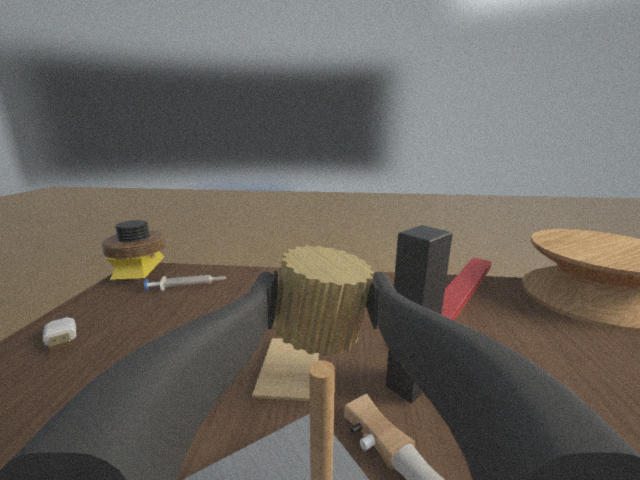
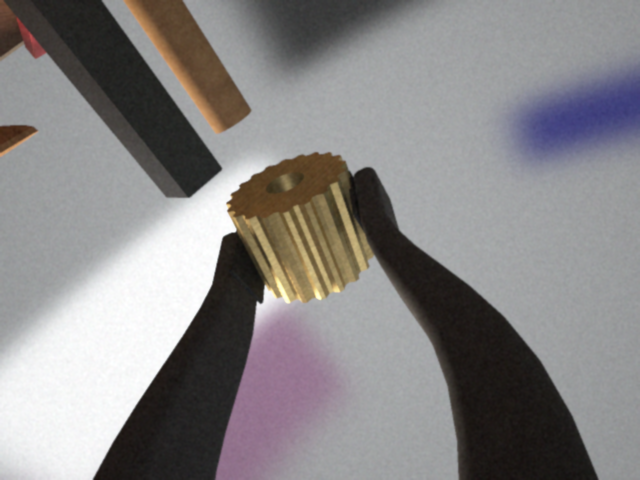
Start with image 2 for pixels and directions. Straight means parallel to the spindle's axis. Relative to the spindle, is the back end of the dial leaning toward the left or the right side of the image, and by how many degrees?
Toward the left side, 9 degrees

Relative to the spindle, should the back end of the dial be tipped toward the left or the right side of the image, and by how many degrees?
Toward the right side, 9 degrees

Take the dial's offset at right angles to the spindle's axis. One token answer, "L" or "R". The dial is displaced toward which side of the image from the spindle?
R

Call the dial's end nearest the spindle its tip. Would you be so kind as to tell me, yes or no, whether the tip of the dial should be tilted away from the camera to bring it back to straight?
Yes
